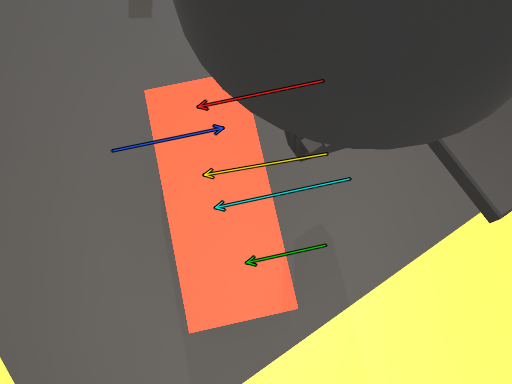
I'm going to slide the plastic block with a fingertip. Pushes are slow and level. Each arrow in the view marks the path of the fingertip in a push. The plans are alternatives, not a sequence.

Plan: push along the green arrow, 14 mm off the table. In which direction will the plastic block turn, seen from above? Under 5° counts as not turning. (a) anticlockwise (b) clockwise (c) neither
b

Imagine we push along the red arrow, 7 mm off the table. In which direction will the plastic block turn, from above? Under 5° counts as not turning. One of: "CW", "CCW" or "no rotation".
CCW

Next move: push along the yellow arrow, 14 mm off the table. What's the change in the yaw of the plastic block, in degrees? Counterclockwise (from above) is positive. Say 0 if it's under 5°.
33
